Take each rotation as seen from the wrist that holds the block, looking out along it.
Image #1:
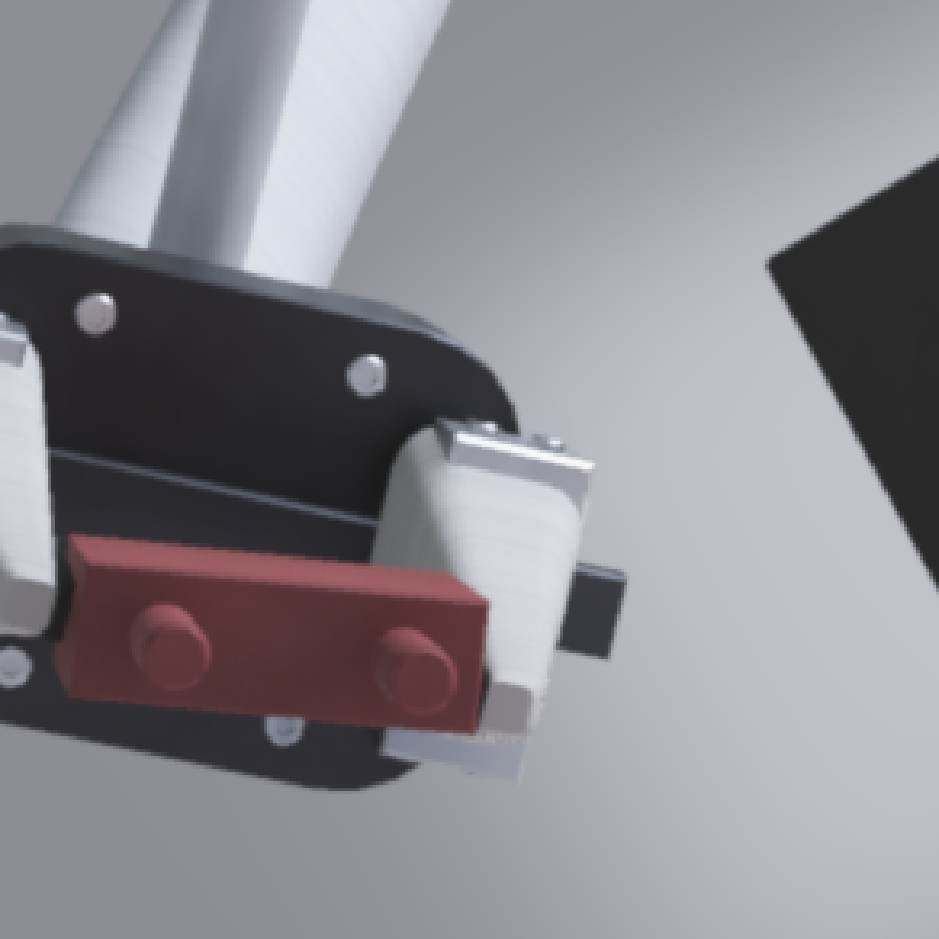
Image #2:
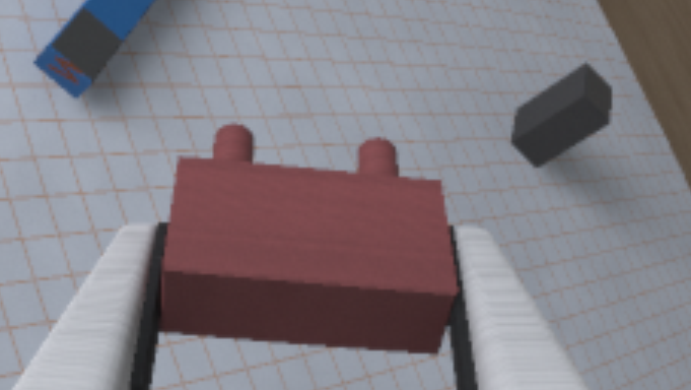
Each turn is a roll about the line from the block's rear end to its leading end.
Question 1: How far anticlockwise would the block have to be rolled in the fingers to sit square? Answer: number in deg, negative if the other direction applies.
+6
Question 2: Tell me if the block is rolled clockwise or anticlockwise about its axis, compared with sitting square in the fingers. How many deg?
6° clockwise
